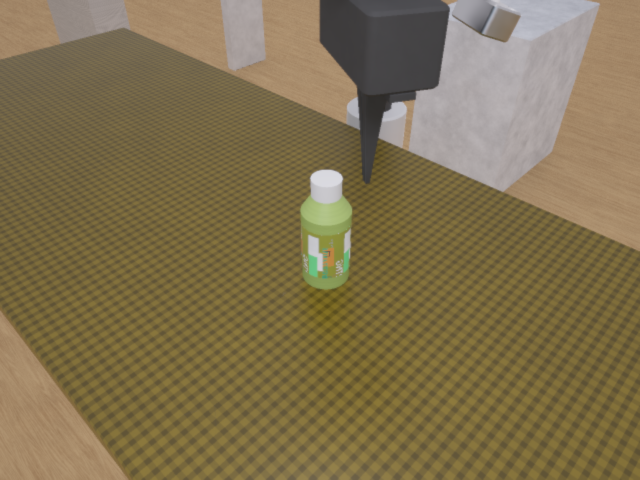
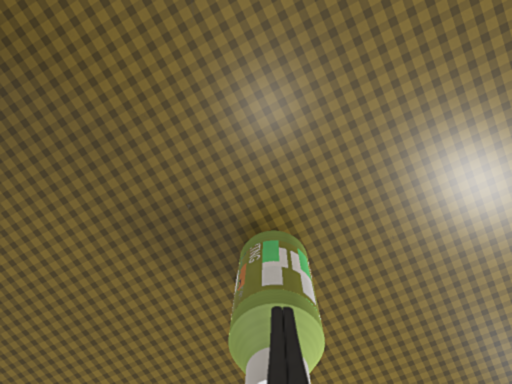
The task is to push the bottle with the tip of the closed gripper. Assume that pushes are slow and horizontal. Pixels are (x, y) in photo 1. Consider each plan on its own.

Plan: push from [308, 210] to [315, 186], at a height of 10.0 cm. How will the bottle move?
It starts to tip over.

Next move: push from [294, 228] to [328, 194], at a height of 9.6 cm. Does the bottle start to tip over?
Yes.
